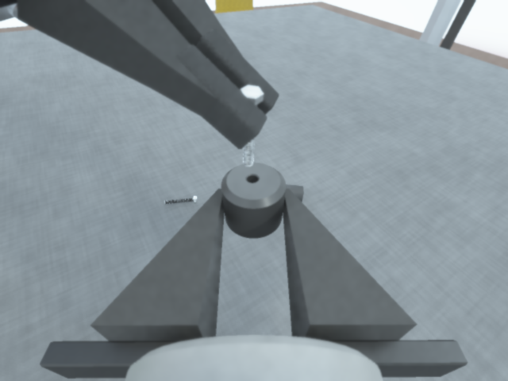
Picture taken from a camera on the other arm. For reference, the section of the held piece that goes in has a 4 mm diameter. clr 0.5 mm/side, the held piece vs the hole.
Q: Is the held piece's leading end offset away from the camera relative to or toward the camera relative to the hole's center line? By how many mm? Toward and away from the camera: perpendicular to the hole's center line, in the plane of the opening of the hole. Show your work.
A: Tip at [248, 163], hole at [252, 178]
Gap along the axis ≈ 11.2 mm
Pushed straight in, it lands at [248, 184]
Its miss has a component of 6.0 px toward the camera
Scale that way ≈ 1.65 px/mm
Offset = 6.0 / 1.65 = 3.6 mm
Final answer: toward, 3.6 mm
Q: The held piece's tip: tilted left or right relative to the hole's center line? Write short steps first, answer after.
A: Tip at [248, 163]
30 mm back along its center line: [251, 91]
If it were straight, that would be at [246, 86]
The difference has a component of 4.8 px right
At about 3.38 px/mm, that's 4.8 / 3.38 = 1.4 mm
Its tail end leans asin(1.4 / 30) = 3° that way, so its tip points left
Final answer: left
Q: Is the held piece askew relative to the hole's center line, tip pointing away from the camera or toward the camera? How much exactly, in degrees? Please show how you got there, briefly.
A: Tip at [248, 163]
30 mm back along its center line: [251, 91]
If it were straight, that would be at [246, 86]
The difference has a component of 4.6 px toward the camera
At about 1.49 px/mm, that's 4.6 / 1.49 = 3.1 mm
Its tail end leans asin(3.1 / 30) = 6° that way, so its tip points away from the camera
Final answer: away, 6 degrees
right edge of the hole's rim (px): [258, 178]
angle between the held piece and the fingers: 54 degrees
